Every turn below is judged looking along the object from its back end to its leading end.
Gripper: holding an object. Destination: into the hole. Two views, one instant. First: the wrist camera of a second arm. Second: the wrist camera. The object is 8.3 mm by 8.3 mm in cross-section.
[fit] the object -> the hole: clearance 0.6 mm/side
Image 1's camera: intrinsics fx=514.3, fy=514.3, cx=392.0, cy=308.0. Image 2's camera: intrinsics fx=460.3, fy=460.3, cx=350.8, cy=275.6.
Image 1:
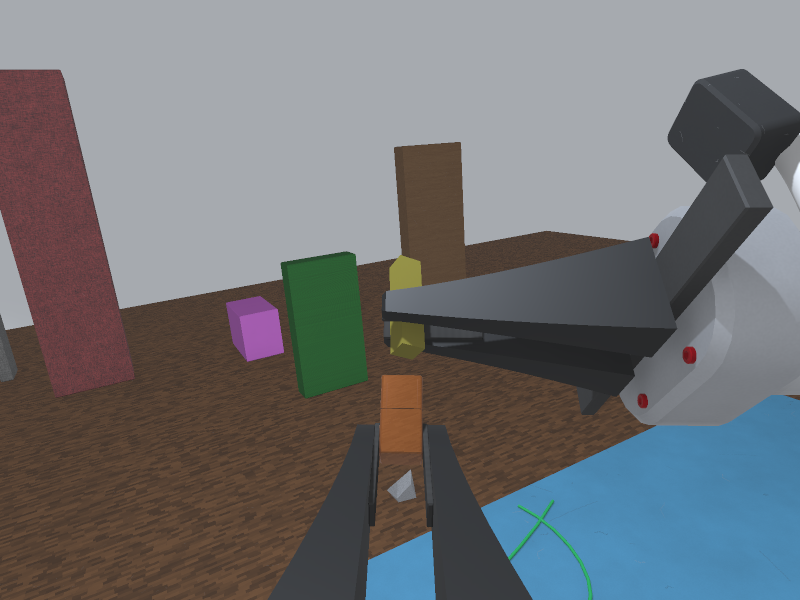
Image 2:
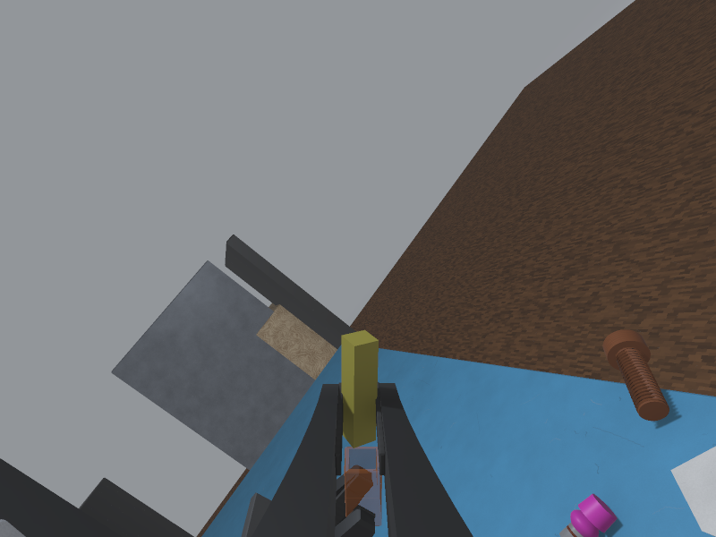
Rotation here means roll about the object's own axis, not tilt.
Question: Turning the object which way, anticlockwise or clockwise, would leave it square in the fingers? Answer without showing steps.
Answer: clockwise
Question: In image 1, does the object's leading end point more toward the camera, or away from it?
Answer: toward
